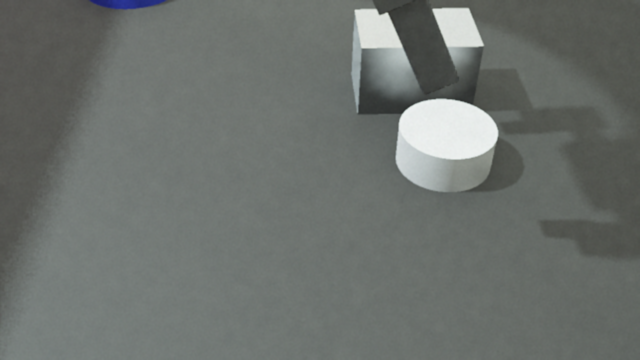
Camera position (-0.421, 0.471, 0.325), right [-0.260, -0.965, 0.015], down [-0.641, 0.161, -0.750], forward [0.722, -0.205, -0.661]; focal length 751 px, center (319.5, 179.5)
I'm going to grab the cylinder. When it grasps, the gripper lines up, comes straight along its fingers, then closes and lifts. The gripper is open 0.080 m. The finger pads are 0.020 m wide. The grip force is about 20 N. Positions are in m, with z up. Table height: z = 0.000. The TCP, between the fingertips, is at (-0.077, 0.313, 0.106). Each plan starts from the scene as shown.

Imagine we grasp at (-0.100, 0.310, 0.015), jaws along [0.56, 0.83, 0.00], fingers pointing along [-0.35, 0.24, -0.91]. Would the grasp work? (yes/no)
no

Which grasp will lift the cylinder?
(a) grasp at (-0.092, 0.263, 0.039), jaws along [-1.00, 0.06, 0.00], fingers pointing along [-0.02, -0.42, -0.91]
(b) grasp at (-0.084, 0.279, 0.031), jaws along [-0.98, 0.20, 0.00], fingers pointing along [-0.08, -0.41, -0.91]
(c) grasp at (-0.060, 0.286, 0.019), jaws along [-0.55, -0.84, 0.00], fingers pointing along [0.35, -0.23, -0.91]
(c)
